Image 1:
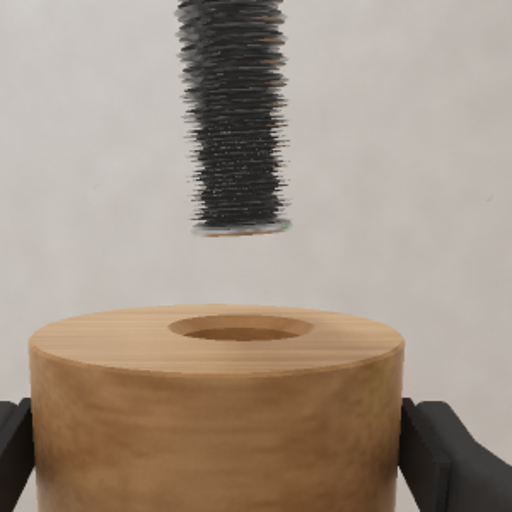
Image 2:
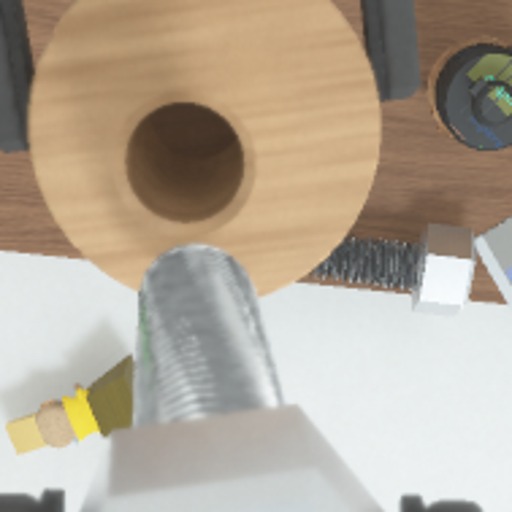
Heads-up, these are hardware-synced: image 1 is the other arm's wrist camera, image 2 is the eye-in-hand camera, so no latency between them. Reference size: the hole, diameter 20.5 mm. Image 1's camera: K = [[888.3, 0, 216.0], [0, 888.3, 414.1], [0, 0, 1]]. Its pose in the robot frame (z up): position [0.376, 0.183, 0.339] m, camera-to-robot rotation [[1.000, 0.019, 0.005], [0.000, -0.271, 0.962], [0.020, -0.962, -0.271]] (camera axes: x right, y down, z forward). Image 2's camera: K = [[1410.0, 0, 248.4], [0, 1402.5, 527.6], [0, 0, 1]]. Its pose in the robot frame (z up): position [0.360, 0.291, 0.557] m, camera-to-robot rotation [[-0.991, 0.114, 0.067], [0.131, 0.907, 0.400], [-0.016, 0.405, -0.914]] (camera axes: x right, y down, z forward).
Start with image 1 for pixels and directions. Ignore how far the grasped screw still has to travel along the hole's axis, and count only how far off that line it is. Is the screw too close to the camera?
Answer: No.
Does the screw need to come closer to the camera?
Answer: Yes.
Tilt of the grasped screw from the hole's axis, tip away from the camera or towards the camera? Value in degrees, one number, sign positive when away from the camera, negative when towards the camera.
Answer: -1
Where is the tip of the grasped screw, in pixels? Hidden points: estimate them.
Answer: (241, 232)
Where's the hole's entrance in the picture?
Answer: (241, 326)
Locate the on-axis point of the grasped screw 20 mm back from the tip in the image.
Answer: (235, 117)
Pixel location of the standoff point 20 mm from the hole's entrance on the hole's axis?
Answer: (242, 203)
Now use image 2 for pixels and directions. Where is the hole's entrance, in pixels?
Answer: (184, 165)
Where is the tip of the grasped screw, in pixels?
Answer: (196, 300)
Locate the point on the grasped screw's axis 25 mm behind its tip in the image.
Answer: (201, 342)
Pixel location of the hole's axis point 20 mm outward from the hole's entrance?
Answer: (179, 186)
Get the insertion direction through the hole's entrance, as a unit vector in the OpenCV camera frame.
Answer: [0.00, -0.40, 0.92]
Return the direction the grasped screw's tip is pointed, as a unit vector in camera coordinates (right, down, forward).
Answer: [-0.06, -0.41, 0.91]
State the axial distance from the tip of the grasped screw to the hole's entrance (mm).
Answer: 13.9
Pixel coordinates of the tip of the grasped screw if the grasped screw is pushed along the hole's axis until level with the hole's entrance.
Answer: (199, 280)
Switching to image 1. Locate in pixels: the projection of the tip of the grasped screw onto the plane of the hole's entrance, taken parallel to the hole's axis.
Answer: (240, 307)
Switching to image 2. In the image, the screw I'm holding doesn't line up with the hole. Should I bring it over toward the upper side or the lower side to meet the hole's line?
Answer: upper
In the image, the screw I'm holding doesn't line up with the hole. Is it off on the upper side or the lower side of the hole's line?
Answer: lower
